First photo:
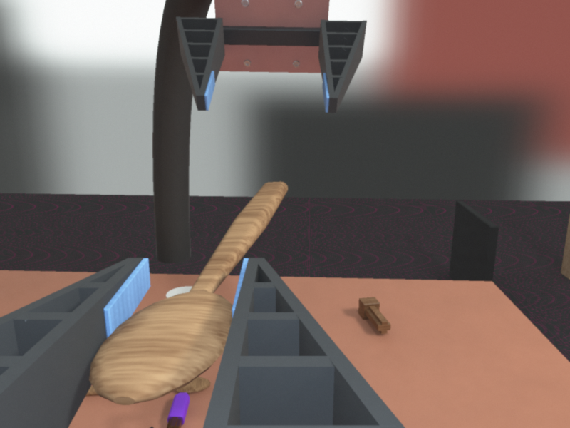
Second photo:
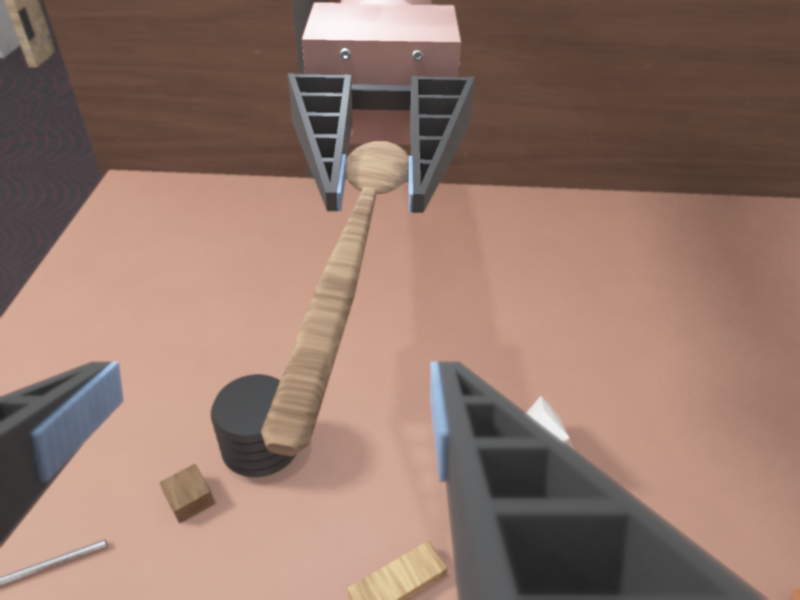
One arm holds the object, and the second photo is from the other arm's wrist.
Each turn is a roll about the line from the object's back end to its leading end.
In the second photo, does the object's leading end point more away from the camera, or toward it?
Toward

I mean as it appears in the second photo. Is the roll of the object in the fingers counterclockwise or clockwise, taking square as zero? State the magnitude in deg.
5° clockwise
